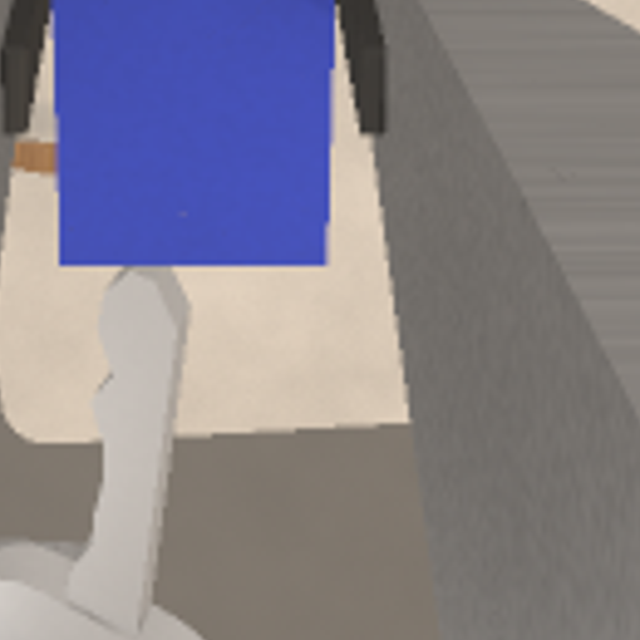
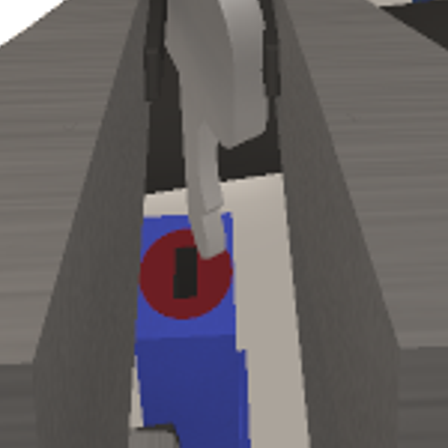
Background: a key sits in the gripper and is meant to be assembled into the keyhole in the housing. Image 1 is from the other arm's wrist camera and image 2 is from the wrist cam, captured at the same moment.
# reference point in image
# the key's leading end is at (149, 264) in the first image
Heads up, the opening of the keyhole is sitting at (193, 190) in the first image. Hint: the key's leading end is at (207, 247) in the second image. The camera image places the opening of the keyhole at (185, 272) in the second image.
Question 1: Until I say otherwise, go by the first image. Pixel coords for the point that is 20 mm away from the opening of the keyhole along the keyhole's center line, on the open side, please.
(193, 428)
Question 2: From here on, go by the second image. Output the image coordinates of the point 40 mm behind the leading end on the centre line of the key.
(197, 26)
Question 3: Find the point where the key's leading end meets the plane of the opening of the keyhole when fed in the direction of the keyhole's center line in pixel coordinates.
(210, 294)
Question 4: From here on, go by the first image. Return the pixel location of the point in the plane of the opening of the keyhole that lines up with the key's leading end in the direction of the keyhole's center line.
(147, 155)
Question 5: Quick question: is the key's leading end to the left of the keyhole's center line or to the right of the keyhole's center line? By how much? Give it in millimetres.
left, 3.0 mm
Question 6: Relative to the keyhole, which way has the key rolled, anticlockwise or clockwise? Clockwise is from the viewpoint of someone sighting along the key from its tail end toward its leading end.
anticlockwise
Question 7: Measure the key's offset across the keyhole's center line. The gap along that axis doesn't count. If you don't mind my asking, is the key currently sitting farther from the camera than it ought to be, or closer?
farther
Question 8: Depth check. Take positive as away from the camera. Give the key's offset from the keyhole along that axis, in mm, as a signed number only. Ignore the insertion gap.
+3.2
